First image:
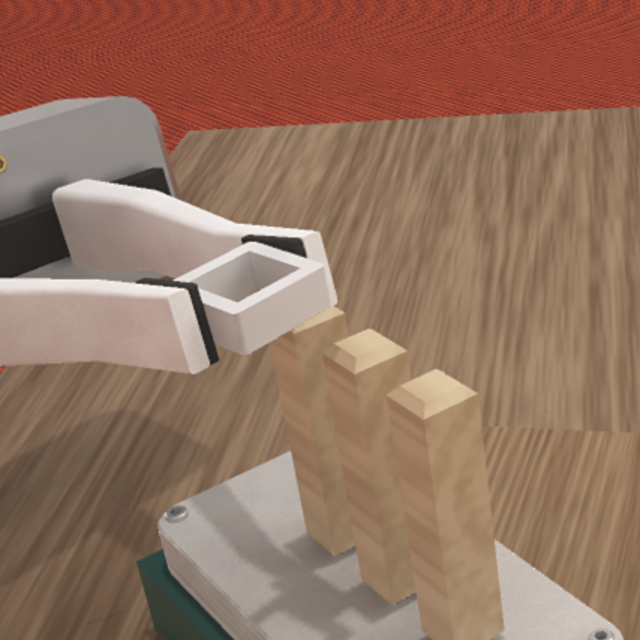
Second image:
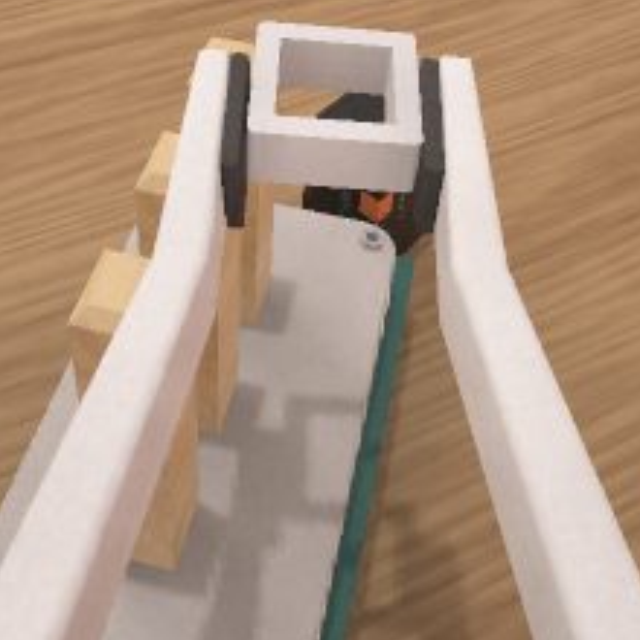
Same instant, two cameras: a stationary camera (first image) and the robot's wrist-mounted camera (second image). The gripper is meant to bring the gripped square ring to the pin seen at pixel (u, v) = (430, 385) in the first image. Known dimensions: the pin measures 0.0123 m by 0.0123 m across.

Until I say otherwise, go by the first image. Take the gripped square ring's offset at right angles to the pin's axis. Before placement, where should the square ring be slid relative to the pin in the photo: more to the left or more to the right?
It should be slid more to the right.
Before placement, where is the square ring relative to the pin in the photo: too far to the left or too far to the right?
It's too far to the left.
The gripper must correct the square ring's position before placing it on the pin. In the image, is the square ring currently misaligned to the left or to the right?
To the left
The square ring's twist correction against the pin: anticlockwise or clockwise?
The twist correction is clockwise.
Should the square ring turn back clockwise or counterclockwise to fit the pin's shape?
clockwise
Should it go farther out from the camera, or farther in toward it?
Farther in toward the camera, 13.6 mm.
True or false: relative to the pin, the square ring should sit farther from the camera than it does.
False
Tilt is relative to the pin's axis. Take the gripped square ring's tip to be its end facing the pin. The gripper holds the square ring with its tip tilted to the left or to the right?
The tip is tilted to the right.
